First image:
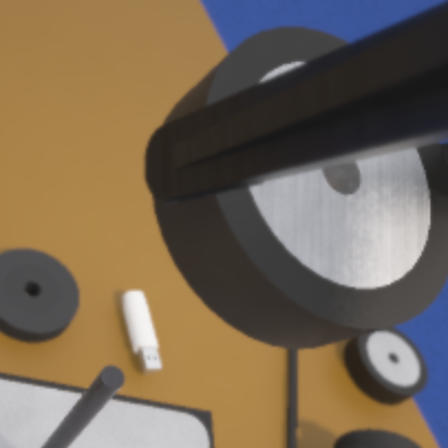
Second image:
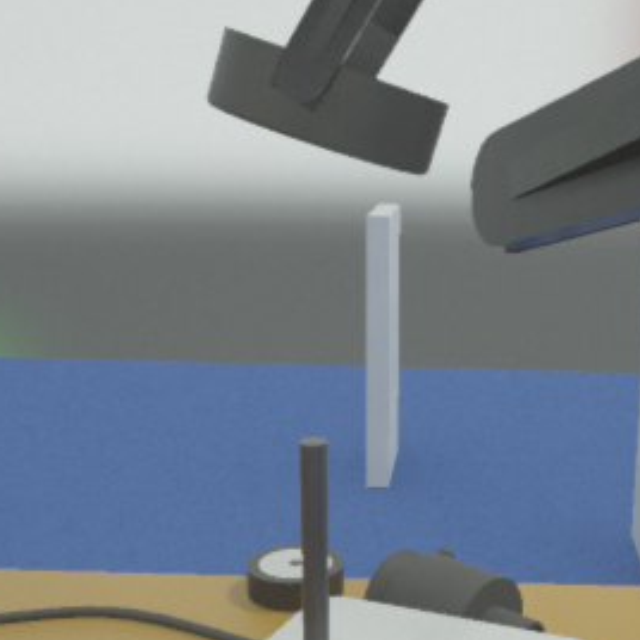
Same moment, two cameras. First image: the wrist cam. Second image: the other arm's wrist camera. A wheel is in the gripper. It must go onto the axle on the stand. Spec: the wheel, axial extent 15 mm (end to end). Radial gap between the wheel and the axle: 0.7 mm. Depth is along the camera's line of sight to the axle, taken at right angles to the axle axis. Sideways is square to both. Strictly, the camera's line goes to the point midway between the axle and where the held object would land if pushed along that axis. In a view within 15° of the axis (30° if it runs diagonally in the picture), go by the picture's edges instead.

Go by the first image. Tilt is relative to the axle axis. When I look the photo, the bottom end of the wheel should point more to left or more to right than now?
right
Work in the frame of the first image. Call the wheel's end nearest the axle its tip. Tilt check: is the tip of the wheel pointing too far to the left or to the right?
left
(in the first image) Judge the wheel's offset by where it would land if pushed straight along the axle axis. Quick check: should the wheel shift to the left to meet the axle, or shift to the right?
It should shift to the left.
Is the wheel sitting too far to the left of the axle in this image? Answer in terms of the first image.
No
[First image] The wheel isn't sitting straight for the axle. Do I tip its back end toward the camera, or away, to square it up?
Away
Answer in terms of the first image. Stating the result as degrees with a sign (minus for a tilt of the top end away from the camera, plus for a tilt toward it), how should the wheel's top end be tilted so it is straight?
-10°
